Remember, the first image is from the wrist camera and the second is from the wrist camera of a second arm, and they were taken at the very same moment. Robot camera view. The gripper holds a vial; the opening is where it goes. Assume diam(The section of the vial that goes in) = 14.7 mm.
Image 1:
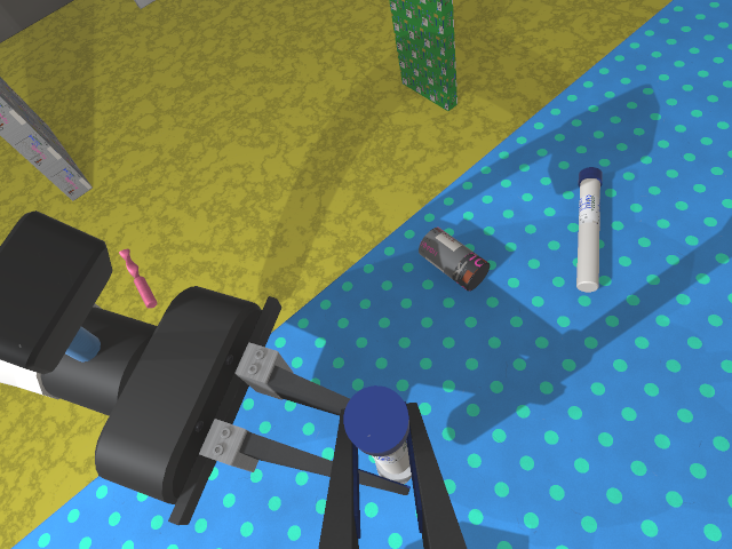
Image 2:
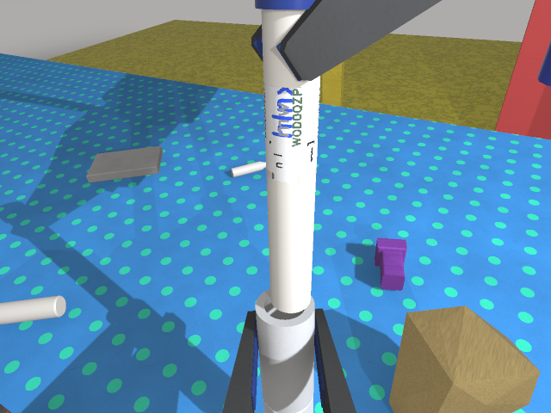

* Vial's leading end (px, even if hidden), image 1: [395, 457]
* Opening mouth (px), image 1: [397, 453]
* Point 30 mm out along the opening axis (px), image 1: [398, 445]
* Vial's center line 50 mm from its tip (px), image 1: [388, 443]
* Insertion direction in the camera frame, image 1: [0.03, 0.44, 0.90]
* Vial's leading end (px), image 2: [290, 299]
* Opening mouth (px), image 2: [285, 304]
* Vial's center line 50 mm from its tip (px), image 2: [291, 177]
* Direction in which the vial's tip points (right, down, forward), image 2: [0.01, 0.86, 0.51]
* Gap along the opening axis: 2.7 mm
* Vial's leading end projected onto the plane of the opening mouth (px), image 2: [290, 305]
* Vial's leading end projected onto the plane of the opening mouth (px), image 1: [395, 457]

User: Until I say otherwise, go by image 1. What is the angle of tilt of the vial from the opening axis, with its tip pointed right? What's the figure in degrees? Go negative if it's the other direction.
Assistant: +4

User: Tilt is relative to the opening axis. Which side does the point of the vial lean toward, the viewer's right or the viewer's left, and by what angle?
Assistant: The viewer's right, 4°

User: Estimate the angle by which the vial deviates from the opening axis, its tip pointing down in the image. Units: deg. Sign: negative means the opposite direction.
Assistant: 0

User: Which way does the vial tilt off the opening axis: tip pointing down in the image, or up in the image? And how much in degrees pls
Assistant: 0 degrees

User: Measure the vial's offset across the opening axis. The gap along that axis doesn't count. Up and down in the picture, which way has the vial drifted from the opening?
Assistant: Down
